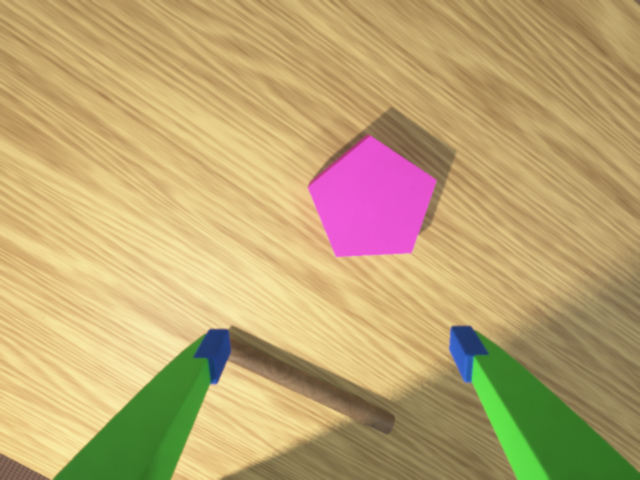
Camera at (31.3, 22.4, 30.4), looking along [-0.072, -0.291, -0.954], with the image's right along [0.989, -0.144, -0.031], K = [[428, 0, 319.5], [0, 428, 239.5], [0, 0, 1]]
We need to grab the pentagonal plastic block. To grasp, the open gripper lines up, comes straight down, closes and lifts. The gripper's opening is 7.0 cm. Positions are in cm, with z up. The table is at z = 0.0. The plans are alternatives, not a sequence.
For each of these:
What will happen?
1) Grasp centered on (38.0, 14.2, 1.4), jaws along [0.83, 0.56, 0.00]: A finger hits the pentagonal plastic block on the way in.
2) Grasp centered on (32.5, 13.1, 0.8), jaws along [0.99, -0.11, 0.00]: It's held firmly, and lifts cleanly.
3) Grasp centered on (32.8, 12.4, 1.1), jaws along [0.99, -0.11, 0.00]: It's held firmly, and lifts cleanly.
